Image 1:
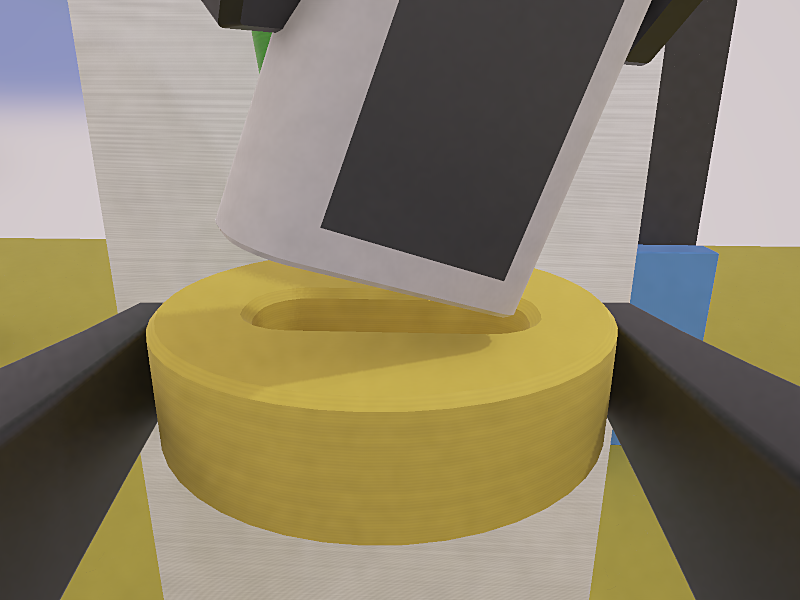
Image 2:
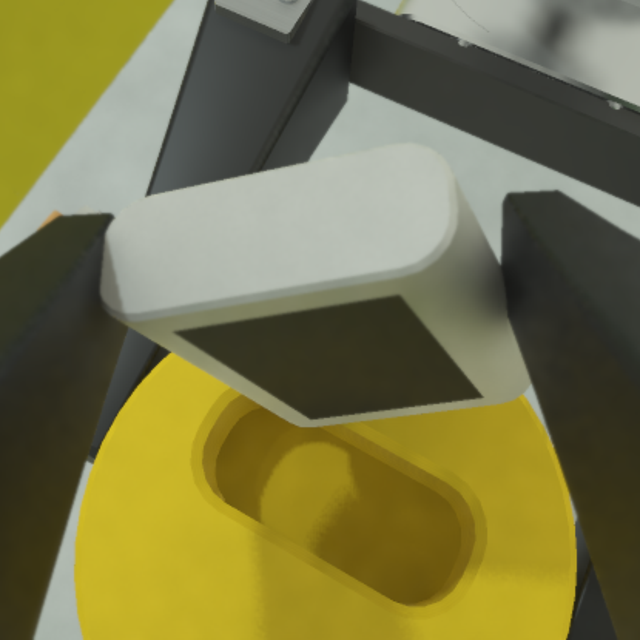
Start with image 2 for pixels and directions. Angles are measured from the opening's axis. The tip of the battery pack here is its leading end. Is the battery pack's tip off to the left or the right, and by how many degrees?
The right, 20°
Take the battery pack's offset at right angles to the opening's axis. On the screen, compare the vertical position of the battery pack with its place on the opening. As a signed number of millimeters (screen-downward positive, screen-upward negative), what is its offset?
-17.8 mm
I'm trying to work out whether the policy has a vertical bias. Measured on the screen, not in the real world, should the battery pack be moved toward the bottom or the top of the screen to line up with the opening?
Bottom
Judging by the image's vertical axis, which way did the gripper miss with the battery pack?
Up
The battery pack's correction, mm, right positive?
-10.0 mm
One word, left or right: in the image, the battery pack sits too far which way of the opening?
right
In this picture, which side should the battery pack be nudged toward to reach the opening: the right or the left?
It should be nudged toward the left.
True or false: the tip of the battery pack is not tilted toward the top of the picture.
True
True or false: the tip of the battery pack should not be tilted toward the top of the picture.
False
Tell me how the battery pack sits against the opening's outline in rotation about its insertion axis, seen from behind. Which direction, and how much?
Counterclockwise, 31 degrees
